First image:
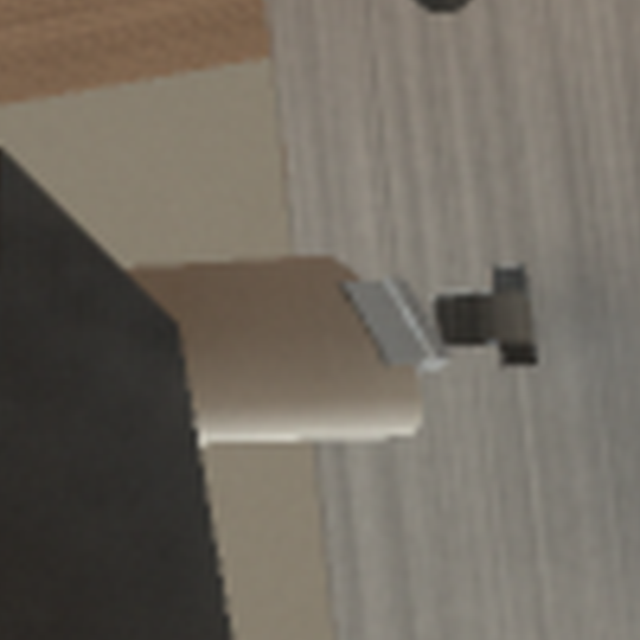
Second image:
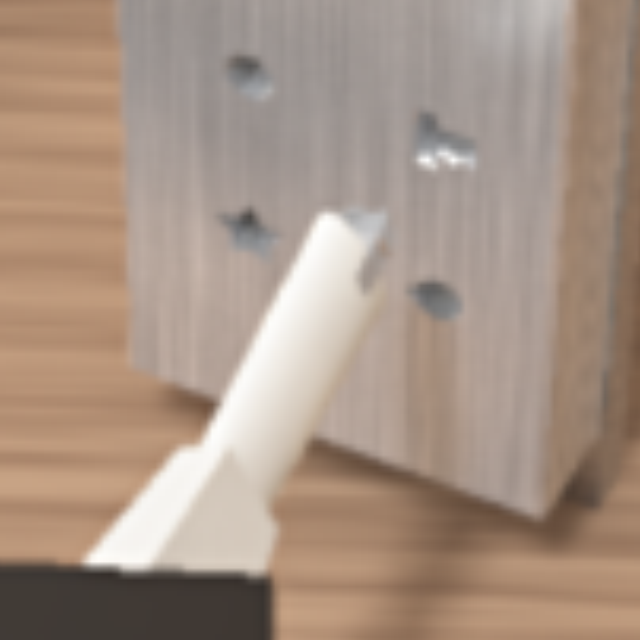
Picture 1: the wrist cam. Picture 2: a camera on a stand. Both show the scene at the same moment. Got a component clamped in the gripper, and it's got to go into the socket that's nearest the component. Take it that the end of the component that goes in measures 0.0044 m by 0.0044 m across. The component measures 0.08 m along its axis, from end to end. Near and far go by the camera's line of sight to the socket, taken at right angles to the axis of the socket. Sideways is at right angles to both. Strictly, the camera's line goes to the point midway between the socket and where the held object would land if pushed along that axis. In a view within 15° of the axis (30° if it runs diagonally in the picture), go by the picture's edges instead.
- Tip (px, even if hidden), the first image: [412, 341]
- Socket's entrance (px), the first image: [482, 317]
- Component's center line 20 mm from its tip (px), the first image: [207, 352]
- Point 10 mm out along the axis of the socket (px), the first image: [410, 319]
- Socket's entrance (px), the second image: [444, 143]
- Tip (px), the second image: [375, 218]
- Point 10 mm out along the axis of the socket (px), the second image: [388, 220]
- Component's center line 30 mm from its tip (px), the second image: [233, 481]
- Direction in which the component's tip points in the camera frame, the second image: [0.36, -0.66, 0.67]
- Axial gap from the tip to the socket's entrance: 11.4 mm
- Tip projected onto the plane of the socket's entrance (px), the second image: [439, 131]
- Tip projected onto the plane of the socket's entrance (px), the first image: [494, 339]

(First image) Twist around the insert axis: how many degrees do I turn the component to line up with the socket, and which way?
27°, clockwise

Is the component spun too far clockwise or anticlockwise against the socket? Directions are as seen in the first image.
anticlockwise

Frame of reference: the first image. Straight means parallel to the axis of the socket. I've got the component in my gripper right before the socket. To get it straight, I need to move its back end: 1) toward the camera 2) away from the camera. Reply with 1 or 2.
1

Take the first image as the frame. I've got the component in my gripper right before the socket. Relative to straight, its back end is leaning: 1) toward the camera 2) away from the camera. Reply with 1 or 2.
2

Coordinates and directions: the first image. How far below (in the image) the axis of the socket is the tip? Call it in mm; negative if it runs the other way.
+1.1

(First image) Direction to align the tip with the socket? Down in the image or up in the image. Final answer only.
Up

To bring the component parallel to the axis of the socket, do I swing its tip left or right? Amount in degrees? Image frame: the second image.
Right, 6 degrees

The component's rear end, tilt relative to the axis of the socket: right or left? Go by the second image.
Right

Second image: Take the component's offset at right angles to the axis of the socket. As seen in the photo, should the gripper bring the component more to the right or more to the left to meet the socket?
It should bring it more to the right.
